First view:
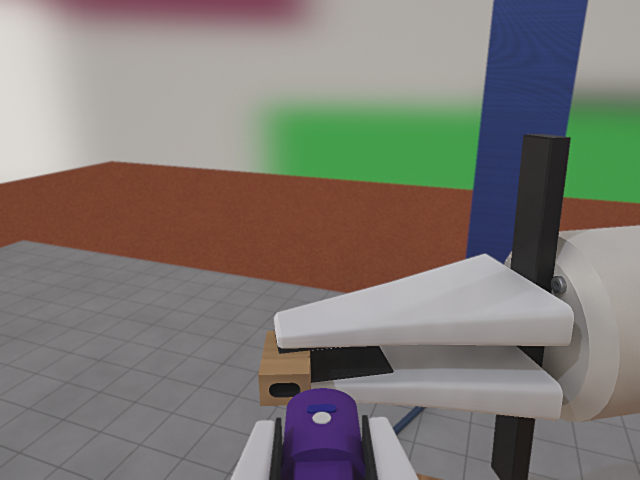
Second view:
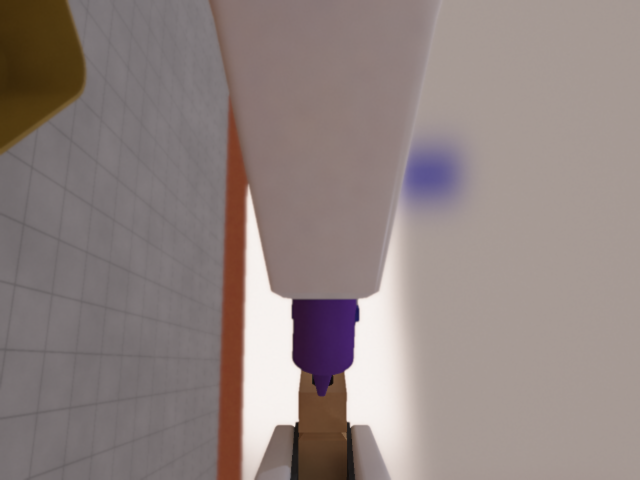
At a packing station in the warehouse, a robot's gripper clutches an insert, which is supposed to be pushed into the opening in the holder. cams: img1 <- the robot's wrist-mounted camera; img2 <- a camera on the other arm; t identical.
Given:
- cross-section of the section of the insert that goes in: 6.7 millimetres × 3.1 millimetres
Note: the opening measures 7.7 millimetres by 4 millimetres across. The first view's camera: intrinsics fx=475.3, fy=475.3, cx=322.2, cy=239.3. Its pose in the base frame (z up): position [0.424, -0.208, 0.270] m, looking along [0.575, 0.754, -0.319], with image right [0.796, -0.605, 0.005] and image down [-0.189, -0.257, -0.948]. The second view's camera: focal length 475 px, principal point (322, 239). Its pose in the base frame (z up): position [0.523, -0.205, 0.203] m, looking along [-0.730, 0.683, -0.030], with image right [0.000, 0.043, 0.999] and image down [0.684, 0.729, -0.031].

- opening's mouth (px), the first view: (284, 390)
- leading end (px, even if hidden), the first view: (321, 392)
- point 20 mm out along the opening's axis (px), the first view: (278, 448)
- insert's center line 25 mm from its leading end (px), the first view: (323, 467)
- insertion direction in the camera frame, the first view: [-0.02, -0.29, 0.96]
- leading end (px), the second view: (321, 392)
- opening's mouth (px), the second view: (322, 378)
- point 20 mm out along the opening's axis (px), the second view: (322, 273)
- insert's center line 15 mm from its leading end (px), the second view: (324, 306)
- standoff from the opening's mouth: 1.2 mm
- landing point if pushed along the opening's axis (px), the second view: (321, 399)
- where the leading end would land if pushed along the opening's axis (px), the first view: (321, 389)

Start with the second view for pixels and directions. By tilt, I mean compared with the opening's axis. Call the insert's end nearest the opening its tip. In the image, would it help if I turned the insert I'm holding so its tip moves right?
Yes

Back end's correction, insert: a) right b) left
b

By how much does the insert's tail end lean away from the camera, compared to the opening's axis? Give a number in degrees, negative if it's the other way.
0

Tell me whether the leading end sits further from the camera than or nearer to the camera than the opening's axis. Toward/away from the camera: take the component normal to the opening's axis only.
nearer

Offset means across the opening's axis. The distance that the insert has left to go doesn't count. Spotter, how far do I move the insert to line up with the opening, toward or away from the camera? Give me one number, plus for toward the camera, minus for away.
-8.8 mm
